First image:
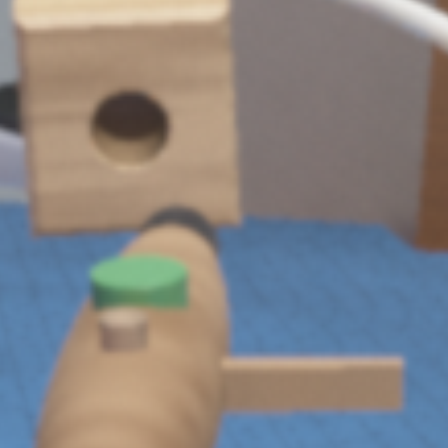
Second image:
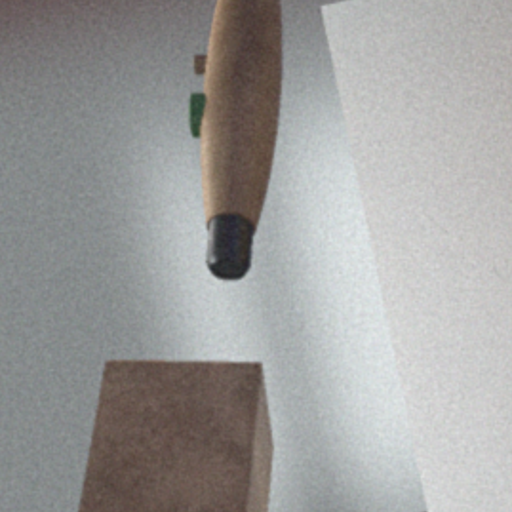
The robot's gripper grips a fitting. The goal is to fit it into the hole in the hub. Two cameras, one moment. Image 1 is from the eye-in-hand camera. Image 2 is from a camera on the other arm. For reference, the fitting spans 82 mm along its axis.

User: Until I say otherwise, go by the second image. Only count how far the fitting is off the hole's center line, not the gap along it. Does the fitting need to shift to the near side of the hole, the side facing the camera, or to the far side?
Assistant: near

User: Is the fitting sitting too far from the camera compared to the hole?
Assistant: Yes

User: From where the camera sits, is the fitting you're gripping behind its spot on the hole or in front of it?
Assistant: Behind

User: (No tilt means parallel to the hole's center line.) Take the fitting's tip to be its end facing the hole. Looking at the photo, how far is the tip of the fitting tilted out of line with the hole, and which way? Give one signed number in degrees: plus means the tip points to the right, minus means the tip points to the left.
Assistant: 2°

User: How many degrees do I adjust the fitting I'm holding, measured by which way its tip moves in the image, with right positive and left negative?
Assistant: -2°

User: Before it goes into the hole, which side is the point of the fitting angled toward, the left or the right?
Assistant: It's angled toward the right.

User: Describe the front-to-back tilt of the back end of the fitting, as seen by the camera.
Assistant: Leaning toward the camera

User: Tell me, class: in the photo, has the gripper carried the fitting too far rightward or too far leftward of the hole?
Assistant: It has carried it too far rightward.
